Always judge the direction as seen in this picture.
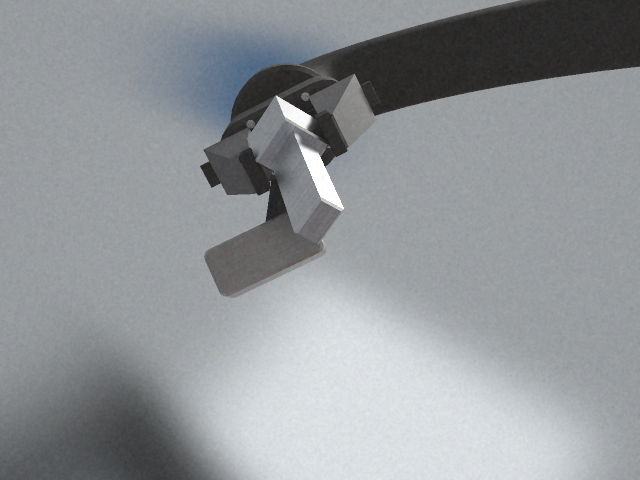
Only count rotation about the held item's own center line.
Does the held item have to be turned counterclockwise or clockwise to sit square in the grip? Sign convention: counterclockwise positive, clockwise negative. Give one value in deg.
-31
